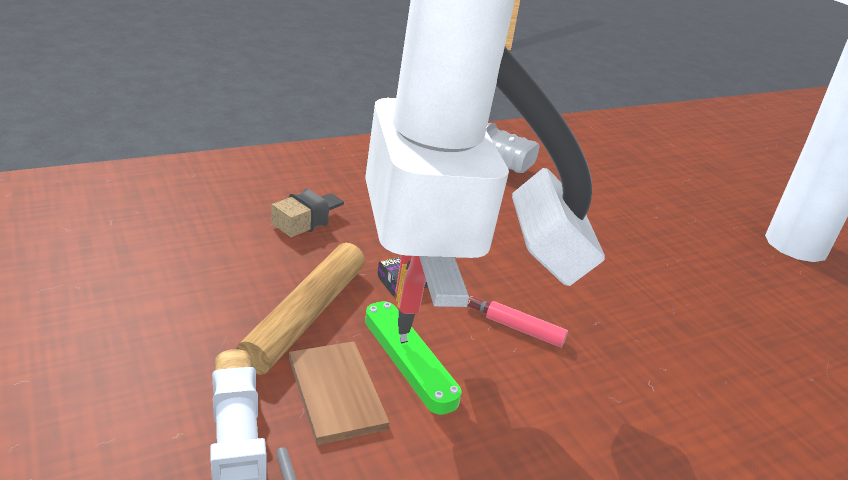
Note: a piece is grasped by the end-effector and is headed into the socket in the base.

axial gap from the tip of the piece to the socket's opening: 1 mm
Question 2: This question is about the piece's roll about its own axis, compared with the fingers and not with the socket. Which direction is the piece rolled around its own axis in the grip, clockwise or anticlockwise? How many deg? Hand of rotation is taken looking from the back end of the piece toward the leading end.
Can't tell exactly from this view: probably between 5.0° clockwise and 47.0° anticlockwise. A closer look or another angle would help.
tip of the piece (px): x=403, y=341
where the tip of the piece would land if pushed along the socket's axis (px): x=402, y=343
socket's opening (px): x=404, y=342
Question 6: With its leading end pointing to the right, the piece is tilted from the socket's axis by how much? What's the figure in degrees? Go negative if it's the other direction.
0.0
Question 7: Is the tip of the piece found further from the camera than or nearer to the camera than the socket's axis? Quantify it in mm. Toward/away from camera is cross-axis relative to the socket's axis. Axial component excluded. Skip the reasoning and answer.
nearer, 1 mm
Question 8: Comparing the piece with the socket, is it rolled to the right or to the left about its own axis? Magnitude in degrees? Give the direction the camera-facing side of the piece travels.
Can't tell exactly from this view: probably between 36.0° left and 15.0° right. A closer look or another angle would help.
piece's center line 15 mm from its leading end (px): x=406, y=319
